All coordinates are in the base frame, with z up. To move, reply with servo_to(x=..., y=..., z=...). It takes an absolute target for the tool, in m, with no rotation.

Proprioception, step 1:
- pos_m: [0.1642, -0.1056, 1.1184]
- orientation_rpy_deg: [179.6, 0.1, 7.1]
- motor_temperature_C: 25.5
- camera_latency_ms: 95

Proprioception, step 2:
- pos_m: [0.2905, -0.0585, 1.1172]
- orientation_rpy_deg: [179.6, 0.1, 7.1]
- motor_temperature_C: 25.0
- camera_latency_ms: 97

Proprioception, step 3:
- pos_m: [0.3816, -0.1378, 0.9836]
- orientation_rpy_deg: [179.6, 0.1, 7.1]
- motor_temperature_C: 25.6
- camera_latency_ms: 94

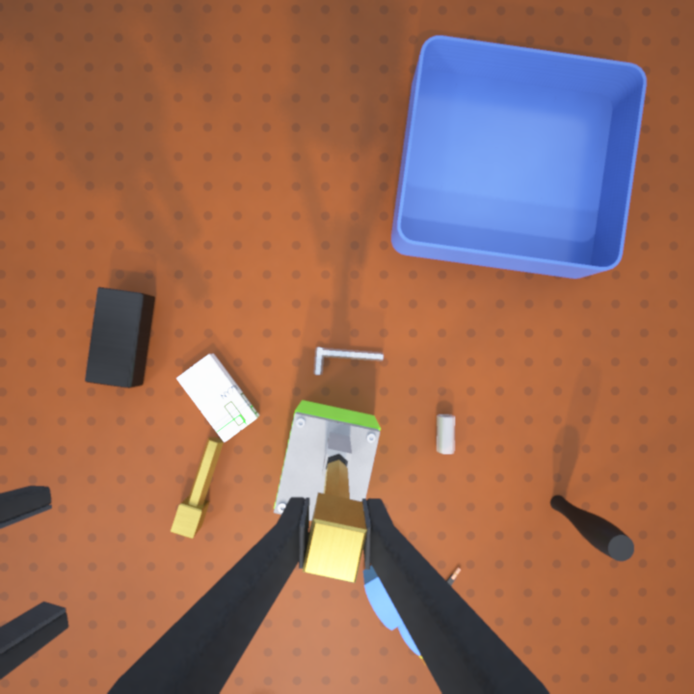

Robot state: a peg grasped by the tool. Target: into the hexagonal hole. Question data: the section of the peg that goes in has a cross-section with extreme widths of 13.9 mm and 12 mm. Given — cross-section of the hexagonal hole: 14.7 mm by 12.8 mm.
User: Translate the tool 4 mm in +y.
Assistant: servo_to(x=0.3816, y=-0.1338, z=0.9836)

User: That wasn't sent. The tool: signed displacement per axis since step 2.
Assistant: [0.0911, -0.0793, -0.1336]
